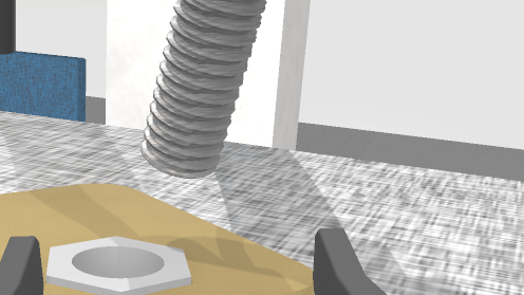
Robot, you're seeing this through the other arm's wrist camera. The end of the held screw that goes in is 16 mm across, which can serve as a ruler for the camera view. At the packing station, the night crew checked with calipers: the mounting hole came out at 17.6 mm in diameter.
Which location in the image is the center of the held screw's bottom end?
[178, 158]
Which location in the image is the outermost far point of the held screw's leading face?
[179, 140]
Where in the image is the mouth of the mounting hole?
[118, 261]
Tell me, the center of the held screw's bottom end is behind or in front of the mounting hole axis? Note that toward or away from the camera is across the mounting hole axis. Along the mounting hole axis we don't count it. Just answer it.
behind
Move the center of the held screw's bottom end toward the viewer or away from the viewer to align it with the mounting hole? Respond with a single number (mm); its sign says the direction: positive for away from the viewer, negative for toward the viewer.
-12
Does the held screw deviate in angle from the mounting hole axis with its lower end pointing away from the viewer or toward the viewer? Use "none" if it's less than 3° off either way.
away
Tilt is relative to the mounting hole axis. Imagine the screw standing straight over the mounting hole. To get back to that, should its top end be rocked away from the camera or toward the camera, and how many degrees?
Away from the camera, 17 degrees.
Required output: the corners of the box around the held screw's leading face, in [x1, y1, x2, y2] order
[142, 139, 213, 178]
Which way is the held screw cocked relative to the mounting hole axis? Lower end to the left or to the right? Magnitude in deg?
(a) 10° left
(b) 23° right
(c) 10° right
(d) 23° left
a
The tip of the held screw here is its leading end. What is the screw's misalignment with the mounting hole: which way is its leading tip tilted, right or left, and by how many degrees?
Left, 10 degrees
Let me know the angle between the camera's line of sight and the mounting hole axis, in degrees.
70°
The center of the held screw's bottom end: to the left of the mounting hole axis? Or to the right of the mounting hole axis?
right
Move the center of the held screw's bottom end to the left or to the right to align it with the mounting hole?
left
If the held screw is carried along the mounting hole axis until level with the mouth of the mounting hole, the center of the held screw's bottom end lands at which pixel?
[174, 242]
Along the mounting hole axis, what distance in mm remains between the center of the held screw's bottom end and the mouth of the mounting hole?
18 mm
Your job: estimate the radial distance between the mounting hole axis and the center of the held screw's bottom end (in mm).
16 mm
